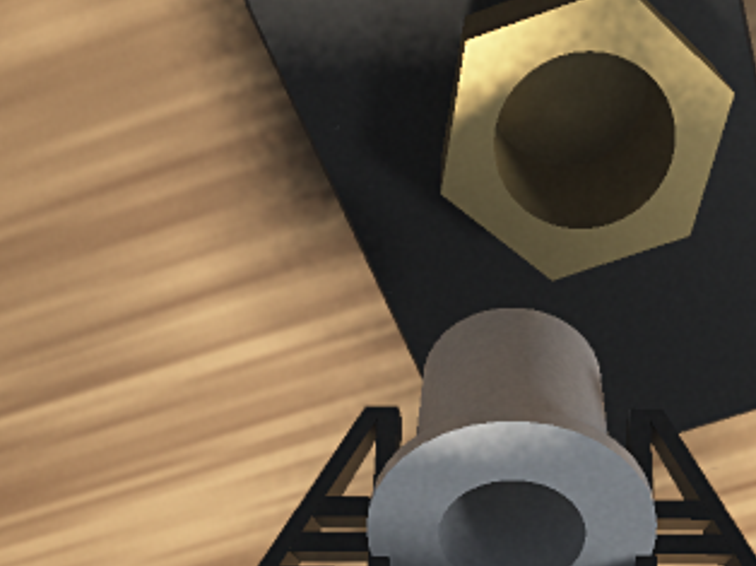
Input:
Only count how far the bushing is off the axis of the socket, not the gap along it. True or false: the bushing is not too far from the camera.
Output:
False
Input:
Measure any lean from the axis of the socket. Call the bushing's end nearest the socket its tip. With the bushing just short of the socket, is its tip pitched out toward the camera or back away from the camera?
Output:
Out toward the camera
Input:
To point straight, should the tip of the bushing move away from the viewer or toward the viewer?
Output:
away
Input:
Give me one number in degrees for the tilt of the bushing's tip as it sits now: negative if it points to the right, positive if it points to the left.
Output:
-3°
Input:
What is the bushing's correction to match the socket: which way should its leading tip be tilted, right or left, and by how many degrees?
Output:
Left, 3 degrees
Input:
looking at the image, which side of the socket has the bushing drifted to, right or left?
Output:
left
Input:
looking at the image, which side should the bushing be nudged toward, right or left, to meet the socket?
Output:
right
